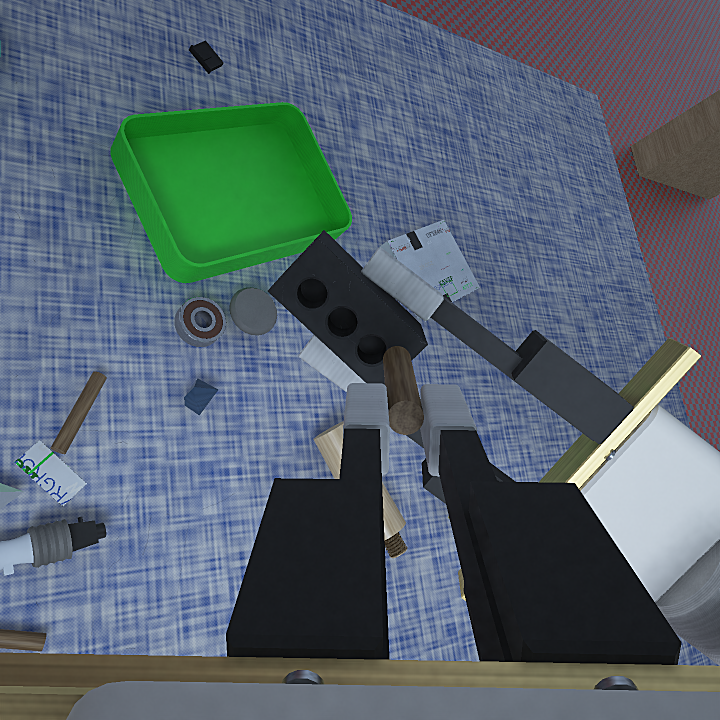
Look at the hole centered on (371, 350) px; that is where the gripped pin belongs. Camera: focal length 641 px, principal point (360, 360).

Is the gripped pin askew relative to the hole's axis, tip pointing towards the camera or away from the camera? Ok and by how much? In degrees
0°

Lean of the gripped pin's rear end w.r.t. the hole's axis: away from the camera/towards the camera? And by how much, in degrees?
0°

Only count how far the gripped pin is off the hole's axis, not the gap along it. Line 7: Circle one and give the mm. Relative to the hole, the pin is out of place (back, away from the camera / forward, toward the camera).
Back, away from the camera, 3 mm

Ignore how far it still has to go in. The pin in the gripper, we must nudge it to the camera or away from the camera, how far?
To the camera, 3 mm.
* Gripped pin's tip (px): (396, 359)
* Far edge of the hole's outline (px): (373, 364)
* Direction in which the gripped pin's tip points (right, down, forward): [0.01, -0.28, 0.96]
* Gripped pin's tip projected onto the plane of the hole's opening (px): (396, 356)
